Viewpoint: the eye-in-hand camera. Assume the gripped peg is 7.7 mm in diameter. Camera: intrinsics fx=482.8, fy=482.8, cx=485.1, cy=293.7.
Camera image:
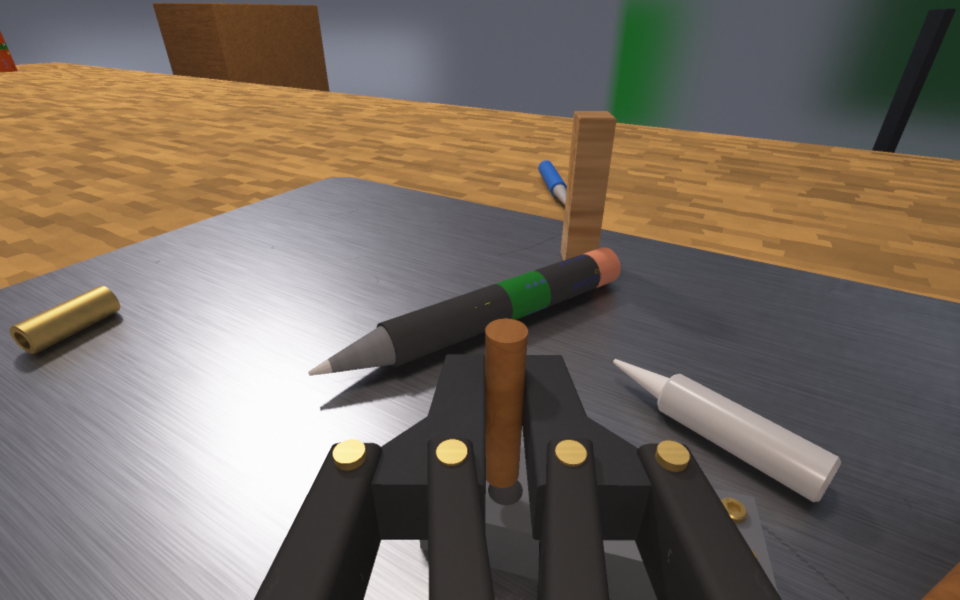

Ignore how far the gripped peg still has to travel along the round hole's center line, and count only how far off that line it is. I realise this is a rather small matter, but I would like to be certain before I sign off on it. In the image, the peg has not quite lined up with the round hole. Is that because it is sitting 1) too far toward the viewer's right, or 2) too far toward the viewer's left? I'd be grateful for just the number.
2
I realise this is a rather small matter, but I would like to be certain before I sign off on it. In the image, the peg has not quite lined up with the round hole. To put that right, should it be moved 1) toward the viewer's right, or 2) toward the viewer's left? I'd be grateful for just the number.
1
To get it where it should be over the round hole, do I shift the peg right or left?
right
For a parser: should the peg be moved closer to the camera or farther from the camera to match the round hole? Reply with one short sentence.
It should be moved farther from the camera.
